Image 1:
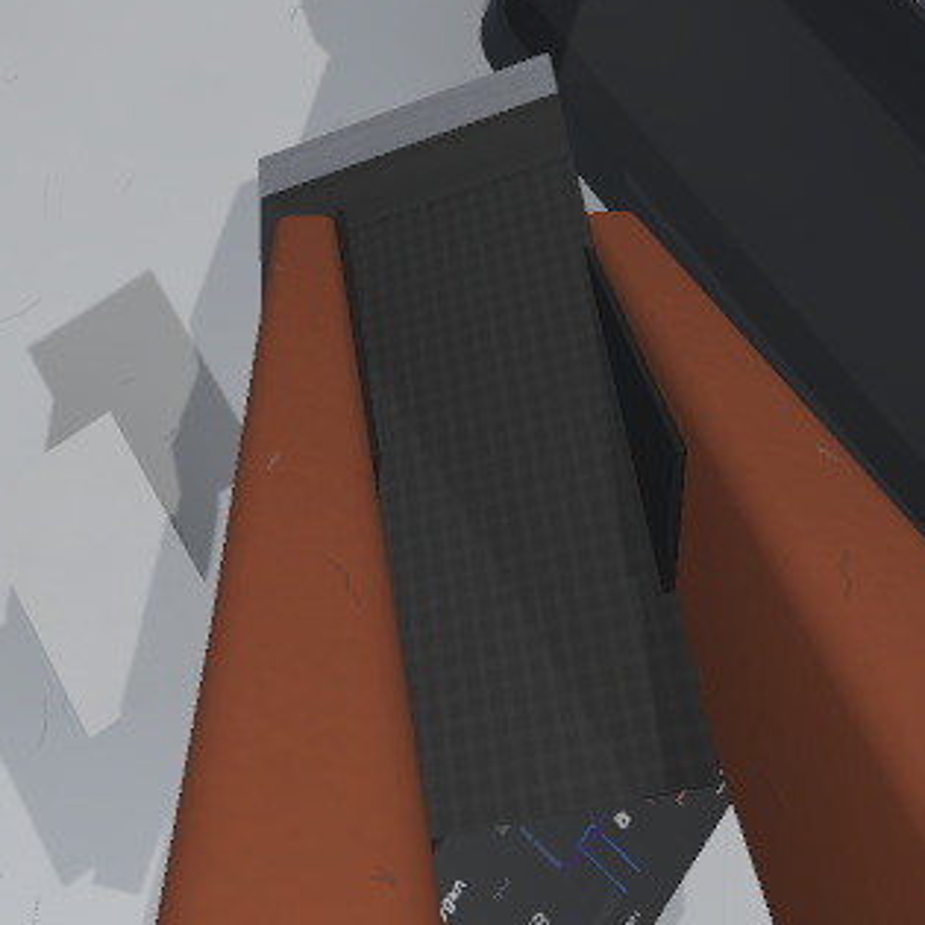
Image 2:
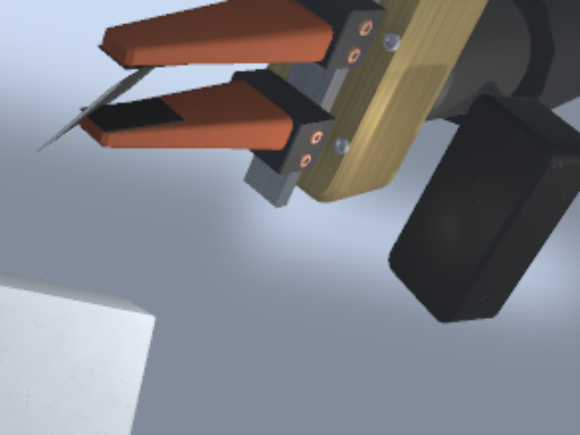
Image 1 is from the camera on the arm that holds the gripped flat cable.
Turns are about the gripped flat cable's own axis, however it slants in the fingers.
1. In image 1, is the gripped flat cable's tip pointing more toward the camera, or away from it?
away
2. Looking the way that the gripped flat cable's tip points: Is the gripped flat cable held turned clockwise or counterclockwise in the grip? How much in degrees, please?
counterclockwise, 29°
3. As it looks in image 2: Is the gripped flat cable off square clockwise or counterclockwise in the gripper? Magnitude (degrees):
clockwise, 29°
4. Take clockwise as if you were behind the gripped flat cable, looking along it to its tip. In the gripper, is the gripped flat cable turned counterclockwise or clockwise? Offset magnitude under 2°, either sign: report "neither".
counterclockwise
